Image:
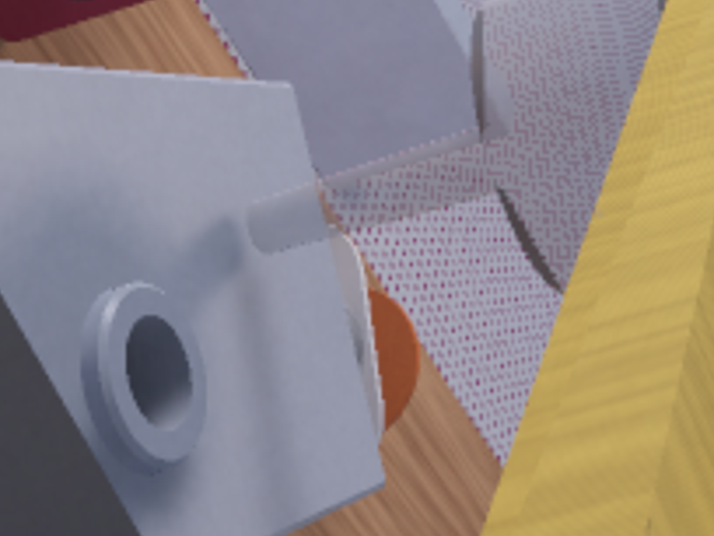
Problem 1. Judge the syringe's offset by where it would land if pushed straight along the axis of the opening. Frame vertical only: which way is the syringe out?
Toward the top
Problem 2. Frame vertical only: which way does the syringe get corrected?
Toward the bottom
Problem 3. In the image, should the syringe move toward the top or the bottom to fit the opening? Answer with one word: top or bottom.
bottom
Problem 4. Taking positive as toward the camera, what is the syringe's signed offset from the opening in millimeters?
-17.8 mm
